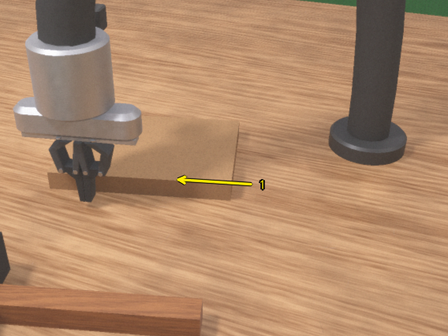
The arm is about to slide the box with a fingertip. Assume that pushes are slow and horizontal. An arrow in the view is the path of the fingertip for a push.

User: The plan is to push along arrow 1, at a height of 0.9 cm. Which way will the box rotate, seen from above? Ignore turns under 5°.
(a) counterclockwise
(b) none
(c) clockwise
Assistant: c
